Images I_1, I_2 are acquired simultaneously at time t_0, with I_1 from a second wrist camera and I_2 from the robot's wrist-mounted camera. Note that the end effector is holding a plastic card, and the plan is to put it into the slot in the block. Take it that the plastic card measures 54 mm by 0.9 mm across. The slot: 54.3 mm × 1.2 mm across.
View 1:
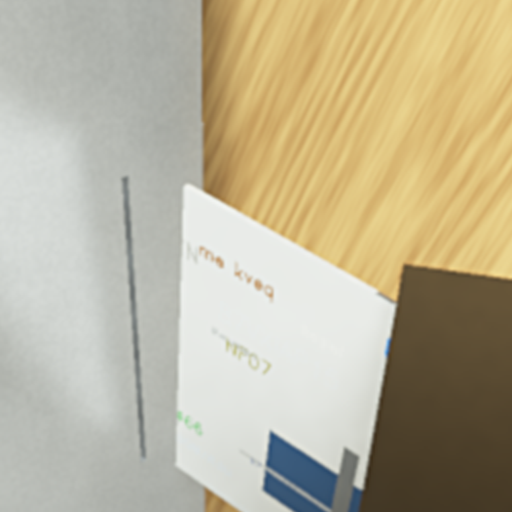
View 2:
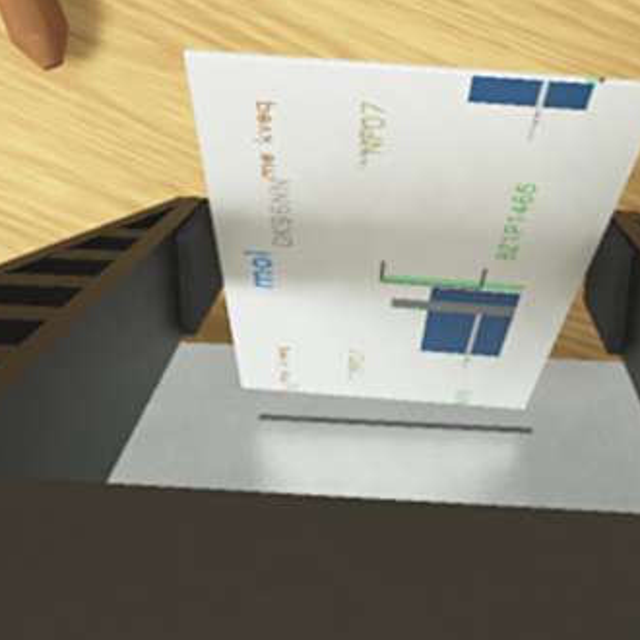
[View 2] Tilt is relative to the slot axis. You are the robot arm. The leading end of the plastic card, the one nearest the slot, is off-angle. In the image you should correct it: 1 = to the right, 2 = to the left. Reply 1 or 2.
1

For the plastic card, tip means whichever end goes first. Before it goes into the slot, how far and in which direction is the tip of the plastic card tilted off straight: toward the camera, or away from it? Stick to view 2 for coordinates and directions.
2° away from the camera

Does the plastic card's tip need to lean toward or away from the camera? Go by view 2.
It needs to lean toward the camera.

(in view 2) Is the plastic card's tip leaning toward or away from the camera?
It's leaning away from the camera.

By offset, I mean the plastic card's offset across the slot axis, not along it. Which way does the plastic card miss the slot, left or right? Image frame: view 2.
left

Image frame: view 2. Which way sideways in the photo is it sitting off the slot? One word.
left

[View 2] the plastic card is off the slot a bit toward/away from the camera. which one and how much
away, 1 mm

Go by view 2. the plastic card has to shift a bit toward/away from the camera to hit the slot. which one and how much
toward, 1 mm

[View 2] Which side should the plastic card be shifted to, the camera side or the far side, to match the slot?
The camera side, 1 mm.
